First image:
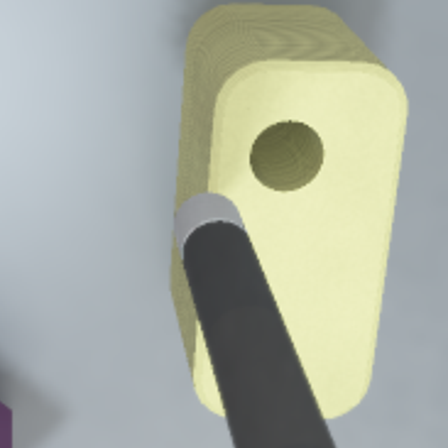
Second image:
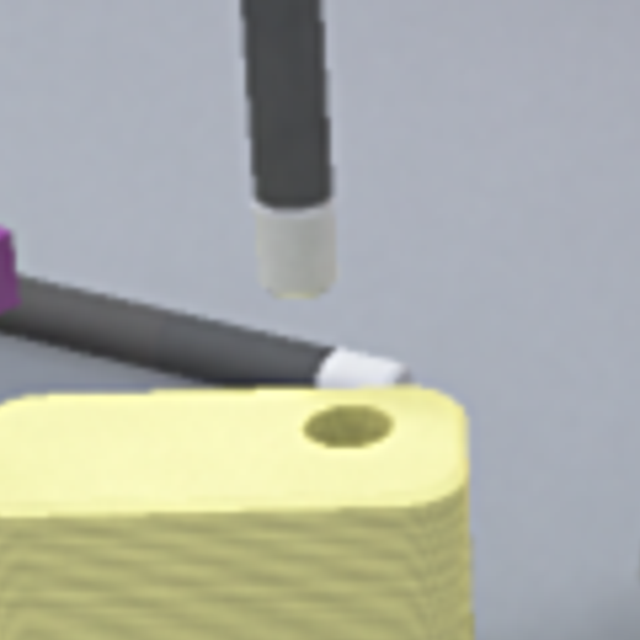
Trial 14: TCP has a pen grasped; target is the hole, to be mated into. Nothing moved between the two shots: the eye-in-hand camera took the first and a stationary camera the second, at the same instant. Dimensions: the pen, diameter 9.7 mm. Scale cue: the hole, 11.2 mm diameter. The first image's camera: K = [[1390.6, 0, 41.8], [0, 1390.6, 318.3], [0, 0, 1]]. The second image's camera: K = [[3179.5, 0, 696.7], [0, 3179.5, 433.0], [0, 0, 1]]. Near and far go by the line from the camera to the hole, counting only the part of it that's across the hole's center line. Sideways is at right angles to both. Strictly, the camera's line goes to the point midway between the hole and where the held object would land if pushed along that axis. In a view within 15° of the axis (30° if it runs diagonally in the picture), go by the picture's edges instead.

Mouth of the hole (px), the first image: [286, 156]
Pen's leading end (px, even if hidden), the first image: [206, 222]
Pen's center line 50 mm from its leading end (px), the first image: [261, 382]
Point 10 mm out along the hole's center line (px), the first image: [299, 178]
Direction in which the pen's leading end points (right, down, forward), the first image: [-0.01, -0.42, 0.91]
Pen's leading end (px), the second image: [298, 285]
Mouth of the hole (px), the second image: [348, 426]
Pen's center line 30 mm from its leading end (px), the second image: [285, 58]
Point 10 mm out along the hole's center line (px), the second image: [344, 353]
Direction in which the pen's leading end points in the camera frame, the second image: [0.00, 0.88, 0.48]
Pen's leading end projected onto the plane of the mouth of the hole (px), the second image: [304, 377]
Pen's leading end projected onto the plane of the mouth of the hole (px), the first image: [196, 192]
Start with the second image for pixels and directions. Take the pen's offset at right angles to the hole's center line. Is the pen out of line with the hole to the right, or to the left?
left
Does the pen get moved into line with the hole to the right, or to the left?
right
